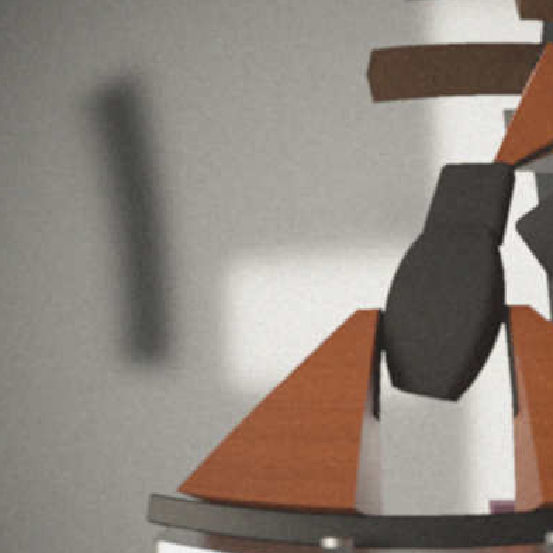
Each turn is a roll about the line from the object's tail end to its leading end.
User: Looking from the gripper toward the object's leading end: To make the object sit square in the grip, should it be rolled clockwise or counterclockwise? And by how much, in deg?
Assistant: clockwise, 19 deg
